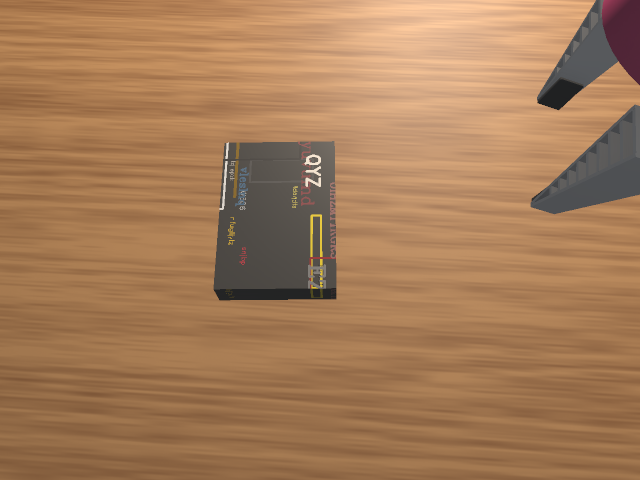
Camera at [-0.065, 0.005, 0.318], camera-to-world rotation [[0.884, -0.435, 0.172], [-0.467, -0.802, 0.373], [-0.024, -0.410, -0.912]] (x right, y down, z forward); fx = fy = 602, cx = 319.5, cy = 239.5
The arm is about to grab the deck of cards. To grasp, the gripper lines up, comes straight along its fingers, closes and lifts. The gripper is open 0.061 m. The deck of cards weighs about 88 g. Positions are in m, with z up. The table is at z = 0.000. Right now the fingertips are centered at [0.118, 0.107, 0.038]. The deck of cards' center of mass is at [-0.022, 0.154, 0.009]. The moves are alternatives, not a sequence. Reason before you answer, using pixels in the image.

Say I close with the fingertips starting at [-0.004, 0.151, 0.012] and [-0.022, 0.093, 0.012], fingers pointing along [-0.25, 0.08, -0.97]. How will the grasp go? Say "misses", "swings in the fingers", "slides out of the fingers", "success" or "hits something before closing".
Open fingertips: [308, 207] and [329, 308]
Their height above the table: 0.012 m
Way in: a finger hits the deck of cards at [322, 197].
Answer: hits something before closing

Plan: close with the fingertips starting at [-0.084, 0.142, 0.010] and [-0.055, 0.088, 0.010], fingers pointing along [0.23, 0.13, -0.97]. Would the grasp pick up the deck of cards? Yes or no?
Open fingertips: [186, 285] and [277, 344]
Their height above the table: 0.010 m
Way in: clear.
The fingers overlap it by 0.006 m from their tips.
They only catch its edge, so the first finger pushes it aside.
Answer: No

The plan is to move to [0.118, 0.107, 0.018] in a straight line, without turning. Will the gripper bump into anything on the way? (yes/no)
Path of the gripper's tip: [545, 153] to [534, 172]
Height above the table: 0.038 m to 0.018 m
Nothing is in the way.
Answer: no
